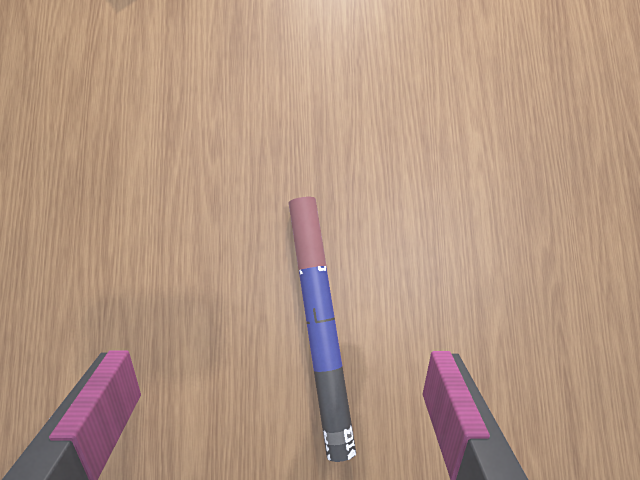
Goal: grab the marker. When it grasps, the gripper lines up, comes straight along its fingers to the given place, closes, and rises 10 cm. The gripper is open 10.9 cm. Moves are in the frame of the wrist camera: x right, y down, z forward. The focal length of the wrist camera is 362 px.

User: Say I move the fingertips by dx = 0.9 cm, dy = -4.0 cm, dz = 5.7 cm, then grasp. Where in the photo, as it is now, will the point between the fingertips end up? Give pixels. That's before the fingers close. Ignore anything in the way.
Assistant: (309, 258)

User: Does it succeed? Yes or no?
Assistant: No

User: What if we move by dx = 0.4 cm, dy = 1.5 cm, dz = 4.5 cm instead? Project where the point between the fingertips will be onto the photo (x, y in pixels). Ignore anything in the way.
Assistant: (299, 369)
